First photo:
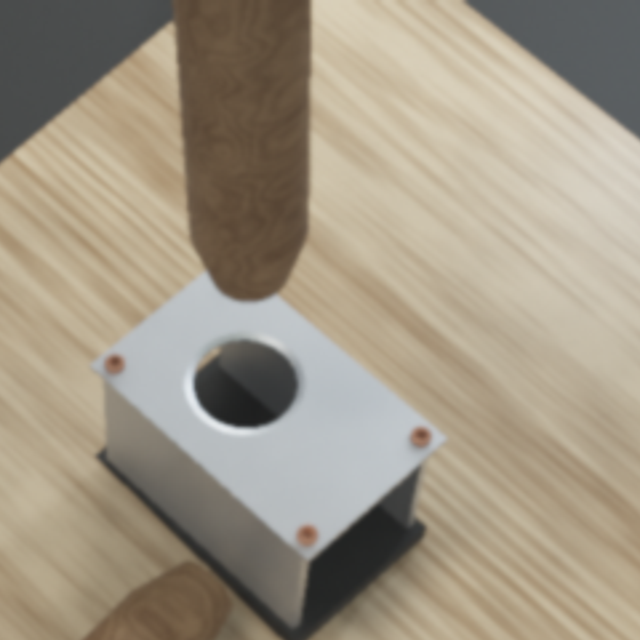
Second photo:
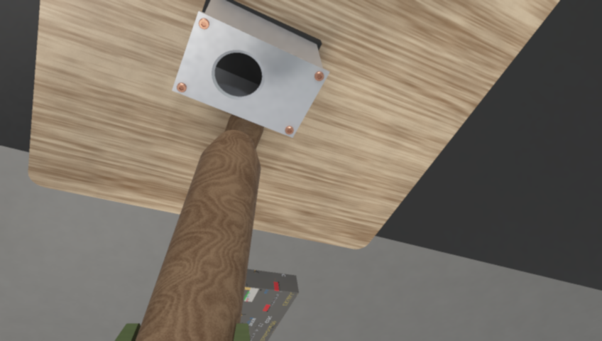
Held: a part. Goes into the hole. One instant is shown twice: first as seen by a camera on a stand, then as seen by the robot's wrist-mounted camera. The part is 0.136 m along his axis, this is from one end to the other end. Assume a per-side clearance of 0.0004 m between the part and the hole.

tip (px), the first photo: (250, 269)
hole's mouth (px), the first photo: (245, 382)
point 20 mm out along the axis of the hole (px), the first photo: (247, 346)
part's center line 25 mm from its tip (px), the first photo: (248, 212)
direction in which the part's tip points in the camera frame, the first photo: [0.12, 0.44, 0.89]
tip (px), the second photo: (235, 146)
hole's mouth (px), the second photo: (238, 75)
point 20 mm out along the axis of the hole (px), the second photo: (236, 88)
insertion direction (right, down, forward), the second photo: [-0.06, -0.60, 0.80]
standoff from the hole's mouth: 73.4 mm
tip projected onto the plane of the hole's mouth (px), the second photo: (242, 88)
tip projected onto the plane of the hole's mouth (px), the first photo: (241, 410)
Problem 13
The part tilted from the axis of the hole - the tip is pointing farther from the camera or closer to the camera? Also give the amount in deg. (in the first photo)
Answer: 1° closer
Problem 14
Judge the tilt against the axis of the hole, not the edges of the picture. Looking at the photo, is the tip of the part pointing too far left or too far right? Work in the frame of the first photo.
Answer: It's pointing too far right.
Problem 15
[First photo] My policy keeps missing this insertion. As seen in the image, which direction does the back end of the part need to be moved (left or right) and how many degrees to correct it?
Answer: Right, 3 degrees
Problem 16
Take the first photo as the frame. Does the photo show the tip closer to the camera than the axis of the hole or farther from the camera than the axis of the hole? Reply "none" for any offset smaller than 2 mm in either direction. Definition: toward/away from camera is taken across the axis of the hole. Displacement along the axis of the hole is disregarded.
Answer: closer
